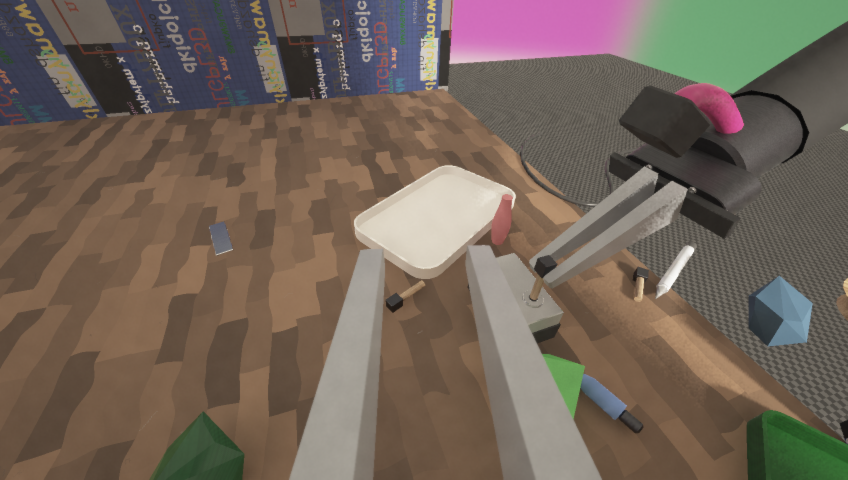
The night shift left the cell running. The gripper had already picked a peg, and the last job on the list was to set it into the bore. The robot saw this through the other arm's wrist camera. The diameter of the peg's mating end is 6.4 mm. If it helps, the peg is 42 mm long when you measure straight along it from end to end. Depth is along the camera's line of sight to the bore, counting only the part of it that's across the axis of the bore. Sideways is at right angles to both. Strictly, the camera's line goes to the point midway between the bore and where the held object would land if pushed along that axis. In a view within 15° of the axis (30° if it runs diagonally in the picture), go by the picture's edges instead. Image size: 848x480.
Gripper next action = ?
It's lined up and straight, so guide it straight in.
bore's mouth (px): (533, 297)
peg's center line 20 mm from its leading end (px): (540, 280)
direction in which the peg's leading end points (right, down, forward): [-0.02, 0.75, 0.66]
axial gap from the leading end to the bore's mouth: 1.4 mm
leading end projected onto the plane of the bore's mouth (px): (533, 297)
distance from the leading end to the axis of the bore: 0.0 mm
